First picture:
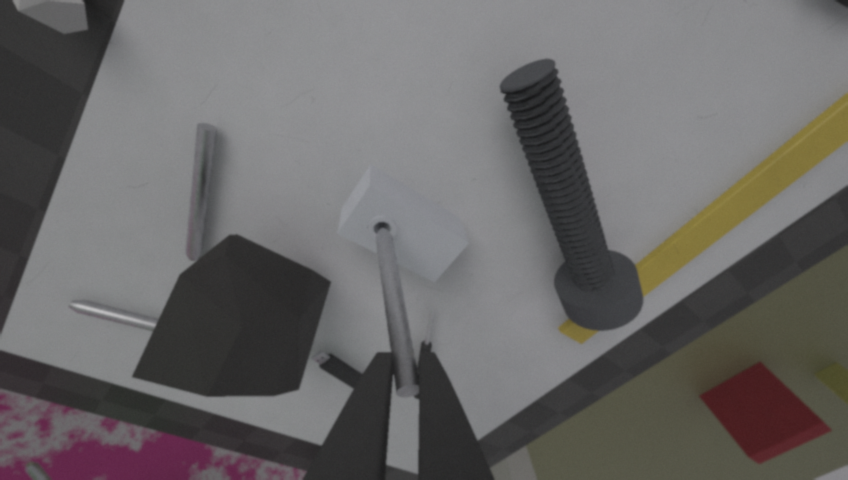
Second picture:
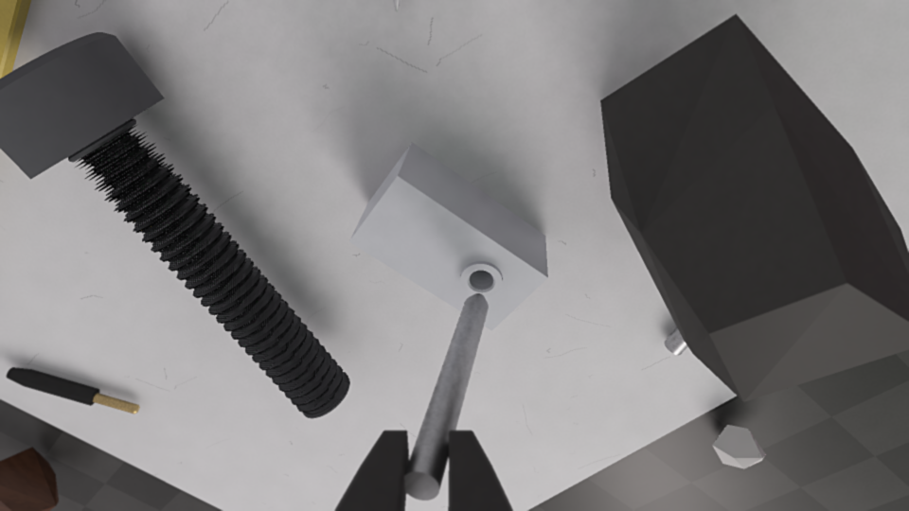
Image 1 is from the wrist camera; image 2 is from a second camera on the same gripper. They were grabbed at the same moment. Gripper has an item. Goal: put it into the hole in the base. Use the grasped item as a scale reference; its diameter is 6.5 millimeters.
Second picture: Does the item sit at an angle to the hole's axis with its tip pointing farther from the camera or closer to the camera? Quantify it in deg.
8° farther
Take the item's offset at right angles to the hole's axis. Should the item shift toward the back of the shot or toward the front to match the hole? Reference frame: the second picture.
Toward the front
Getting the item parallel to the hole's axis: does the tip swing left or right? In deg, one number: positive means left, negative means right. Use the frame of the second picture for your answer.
6
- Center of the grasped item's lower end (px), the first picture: (382, 231)
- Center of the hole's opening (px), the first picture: (382, 229)
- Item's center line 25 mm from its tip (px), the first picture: (390, 278)
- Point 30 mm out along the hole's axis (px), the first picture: (382, 276)
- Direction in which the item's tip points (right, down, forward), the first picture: [-0.19, -0.65, 0.73]
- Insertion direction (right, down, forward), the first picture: [-0.10, -0.54, 0.83]
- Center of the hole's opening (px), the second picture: (481, 281)
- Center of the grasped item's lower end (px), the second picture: (478, 299)
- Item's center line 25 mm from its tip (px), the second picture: (462, 351)
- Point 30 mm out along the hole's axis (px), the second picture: (473, 357)
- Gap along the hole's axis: 5.1 mm
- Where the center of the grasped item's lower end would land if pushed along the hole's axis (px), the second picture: (479, 287)
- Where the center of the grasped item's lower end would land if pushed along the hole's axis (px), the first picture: (382, 224)
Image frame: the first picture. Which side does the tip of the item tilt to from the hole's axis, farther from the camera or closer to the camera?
Closer
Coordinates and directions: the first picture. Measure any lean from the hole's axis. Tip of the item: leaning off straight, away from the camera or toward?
Toward
